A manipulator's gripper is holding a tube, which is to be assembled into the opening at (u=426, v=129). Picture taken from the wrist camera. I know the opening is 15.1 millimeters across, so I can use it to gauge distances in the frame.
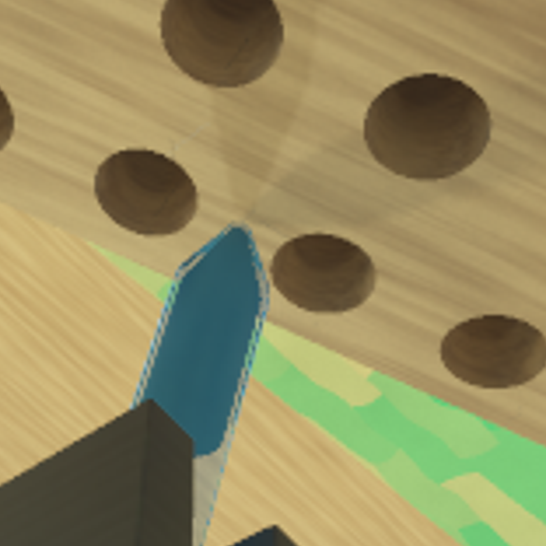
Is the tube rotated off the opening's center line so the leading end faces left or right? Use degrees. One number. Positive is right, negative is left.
-1
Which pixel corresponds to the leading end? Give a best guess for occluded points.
x=239, y=230
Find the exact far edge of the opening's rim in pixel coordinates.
x=409, y=178
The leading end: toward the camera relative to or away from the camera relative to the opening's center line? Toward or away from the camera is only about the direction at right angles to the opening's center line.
Away
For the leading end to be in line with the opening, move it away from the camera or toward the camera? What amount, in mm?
20.4 mm toward
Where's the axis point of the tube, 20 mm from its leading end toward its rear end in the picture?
x=208, y=334
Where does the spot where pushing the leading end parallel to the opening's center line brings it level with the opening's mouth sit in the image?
x=242, y=220
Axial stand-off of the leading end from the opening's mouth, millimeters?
2.1 mm
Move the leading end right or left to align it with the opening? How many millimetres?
19.9 mm right
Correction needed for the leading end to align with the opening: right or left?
Right
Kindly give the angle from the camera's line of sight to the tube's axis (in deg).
42
